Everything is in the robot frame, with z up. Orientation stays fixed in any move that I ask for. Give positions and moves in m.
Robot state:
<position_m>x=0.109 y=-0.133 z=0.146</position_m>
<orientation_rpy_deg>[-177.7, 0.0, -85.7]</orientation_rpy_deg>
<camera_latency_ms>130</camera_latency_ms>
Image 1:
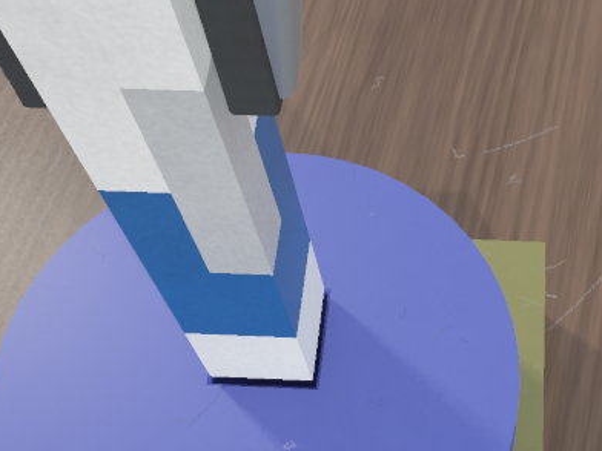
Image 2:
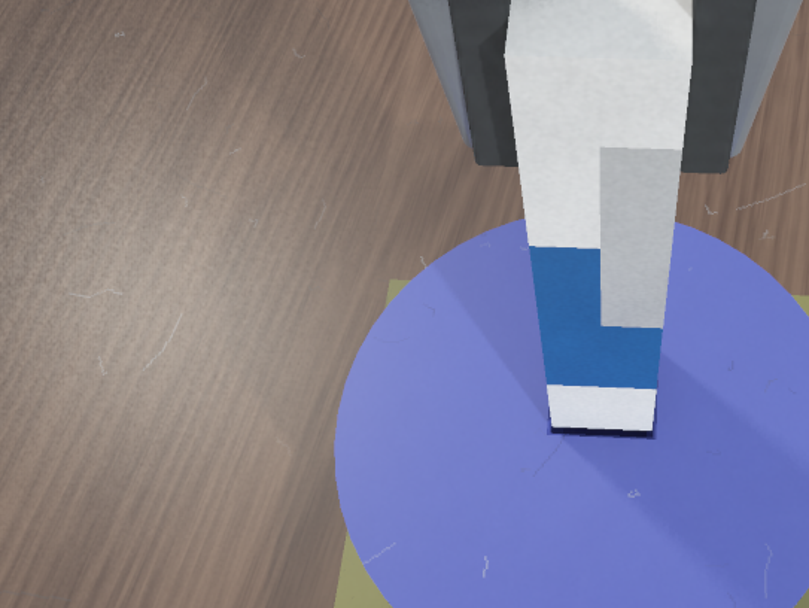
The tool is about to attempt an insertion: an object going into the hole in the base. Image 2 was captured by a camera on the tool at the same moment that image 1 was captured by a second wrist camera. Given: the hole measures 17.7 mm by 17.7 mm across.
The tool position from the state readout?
x=0.109 y=-0.133 z=0.146

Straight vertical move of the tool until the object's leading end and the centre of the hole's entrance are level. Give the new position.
x=0.109 y=-0.133 z=0.144
